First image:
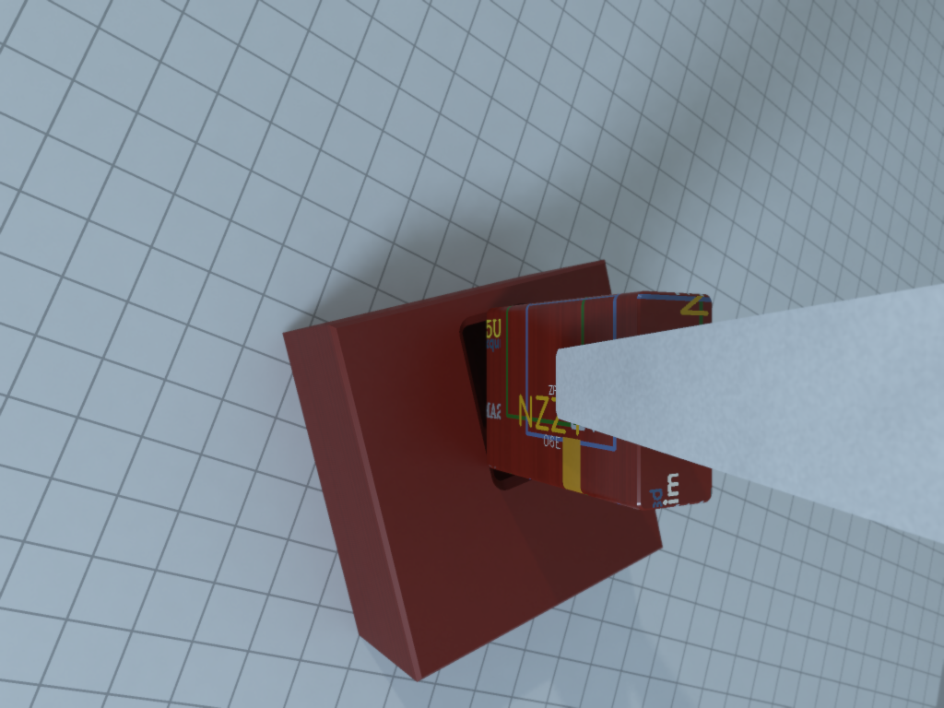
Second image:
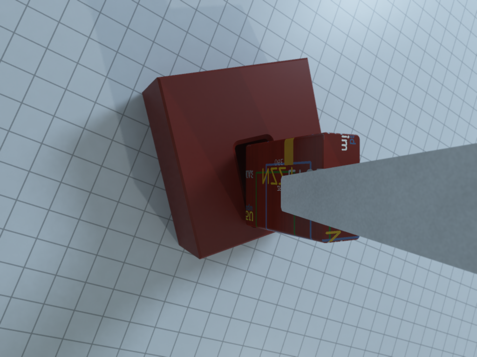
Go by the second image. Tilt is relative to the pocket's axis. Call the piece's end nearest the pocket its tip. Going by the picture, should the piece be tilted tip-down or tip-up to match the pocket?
tip-up
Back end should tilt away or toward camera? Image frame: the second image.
toward
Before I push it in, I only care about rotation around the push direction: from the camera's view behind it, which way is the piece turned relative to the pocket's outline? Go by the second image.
Clockwise
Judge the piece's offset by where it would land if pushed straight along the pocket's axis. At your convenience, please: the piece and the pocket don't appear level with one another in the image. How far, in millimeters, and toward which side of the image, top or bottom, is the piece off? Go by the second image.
Toward the bottom, 2.0 mm
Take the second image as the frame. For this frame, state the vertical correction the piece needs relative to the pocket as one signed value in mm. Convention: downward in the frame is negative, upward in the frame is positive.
+2.0 mm
